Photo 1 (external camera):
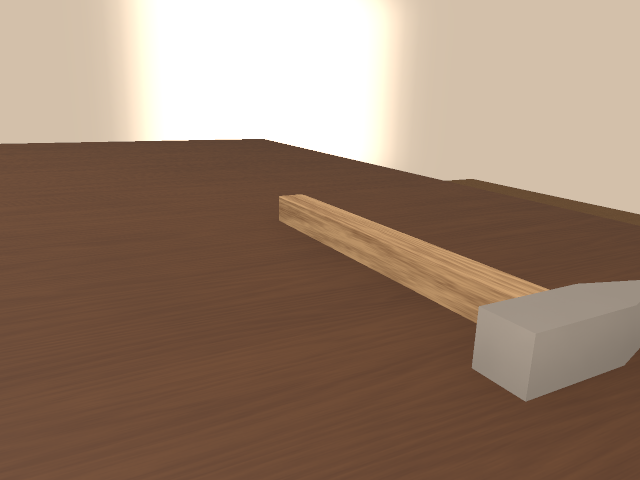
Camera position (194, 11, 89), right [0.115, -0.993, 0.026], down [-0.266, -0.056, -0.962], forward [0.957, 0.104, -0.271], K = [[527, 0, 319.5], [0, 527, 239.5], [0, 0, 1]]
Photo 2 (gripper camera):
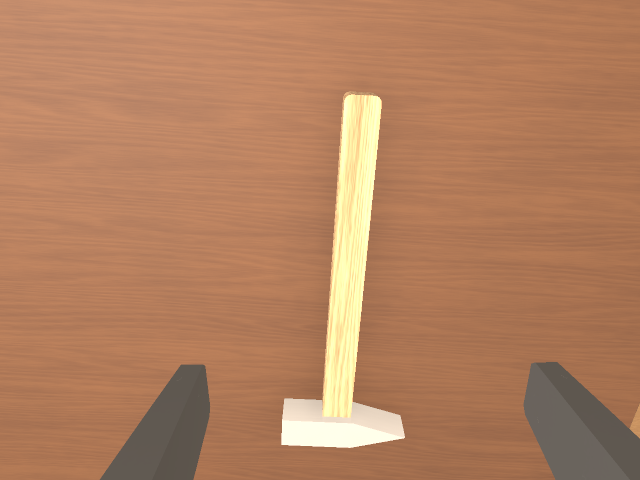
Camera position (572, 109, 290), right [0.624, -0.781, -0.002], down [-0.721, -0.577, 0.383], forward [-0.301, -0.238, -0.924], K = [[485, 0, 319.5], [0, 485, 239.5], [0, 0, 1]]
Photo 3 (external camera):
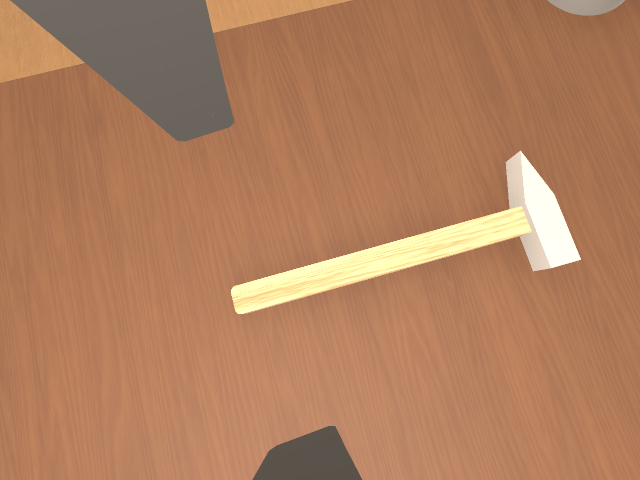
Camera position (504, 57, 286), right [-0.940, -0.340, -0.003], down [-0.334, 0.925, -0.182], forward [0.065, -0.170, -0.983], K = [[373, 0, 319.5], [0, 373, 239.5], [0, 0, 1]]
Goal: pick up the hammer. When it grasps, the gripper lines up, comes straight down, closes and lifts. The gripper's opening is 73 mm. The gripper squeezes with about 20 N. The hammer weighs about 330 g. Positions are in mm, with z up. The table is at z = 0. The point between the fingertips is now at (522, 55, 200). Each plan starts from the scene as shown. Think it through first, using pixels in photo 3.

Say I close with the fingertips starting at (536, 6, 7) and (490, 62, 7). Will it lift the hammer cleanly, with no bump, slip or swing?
Open fingertips: (304, 229) and (336, 321)
Their height above the table: 7 mm
Way in: clear.
The fingers overlap it by 10 mm from their tips.
Width at the pads: 21 mm
Once gripped, the pads press on it head-on.
Weight: about 330 g
Center of mass: (515, 226), 152 mm horizontally from the middle of where it's gripped
That's more twist than the pads can resist.
Answer: No.

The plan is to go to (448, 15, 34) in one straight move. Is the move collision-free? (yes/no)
Path of the gripper's tip: (251, 273) to (420, 277)
Height above the table: 200 mm to 34 mm
Nothing is in the way.
Answer: yes

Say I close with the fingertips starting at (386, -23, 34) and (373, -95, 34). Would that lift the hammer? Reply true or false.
Open fingertips: (525, 256) and (567, 168)
Their height above the table: 34 mm
Way in: clear.
Between the pads: nothing. They close 11 mm short of it.
Answer: false
